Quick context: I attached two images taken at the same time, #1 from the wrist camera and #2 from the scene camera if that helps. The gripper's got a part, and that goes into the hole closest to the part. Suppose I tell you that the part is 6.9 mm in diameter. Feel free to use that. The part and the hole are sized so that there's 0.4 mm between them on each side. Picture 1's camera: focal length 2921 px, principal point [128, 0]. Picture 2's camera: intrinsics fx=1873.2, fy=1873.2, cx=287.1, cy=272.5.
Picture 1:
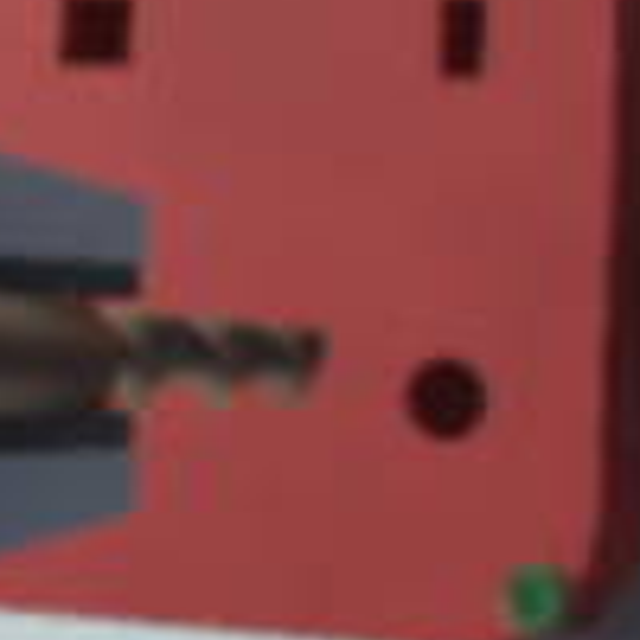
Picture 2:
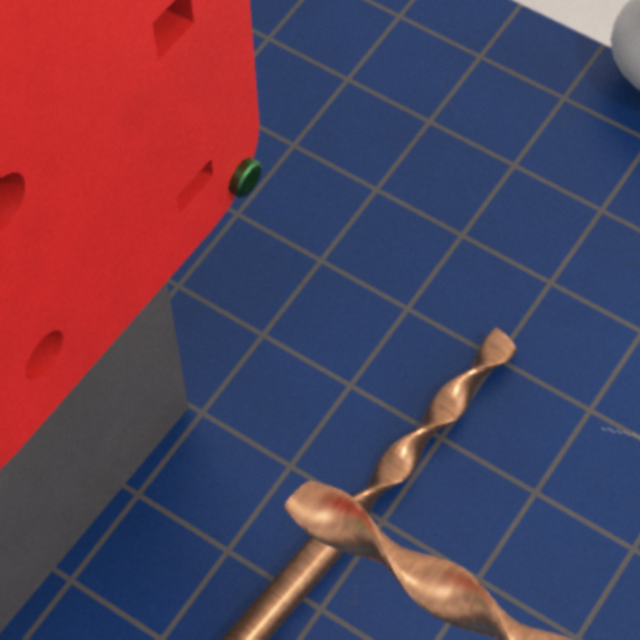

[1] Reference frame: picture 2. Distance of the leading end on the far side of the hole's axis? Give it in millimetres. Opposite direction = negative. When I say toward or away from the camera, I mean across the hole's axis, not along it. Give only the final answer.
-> -1
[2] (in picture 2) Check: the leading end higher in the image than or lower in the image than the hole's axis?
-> higher
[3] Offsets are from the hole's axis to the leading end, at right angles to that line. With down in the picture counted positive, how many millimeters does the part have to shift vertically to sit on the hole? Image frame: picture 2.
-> 3 mm
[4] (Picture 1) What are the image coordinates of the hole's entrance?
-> [445, 399]
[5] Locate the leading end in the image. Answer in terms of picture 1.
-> [299, 367]
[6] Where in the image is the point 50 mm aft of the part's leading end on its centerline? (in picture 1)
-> [70, 356]
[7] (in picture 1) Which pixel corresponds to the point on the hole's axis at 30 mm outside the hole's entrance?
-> [357, 398]
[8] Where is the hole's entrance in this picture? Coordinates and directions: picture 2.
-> [44, 355]
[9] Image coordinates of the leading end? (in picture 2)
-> [298, 494]
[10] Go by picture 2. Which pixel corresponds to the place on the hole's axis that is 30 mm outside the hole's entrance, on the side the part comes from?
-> [223, 472]
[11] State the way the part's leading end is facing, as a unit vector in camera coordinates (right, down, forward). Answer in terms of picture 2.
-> [-0.81, -0.49, 0.33]
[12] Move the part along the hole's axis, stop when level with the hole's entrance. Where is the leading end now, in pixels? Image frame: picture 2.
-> [53, 335]
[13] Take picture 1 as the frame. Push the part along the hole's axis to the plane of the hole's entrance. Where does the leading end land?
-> [424, 372]
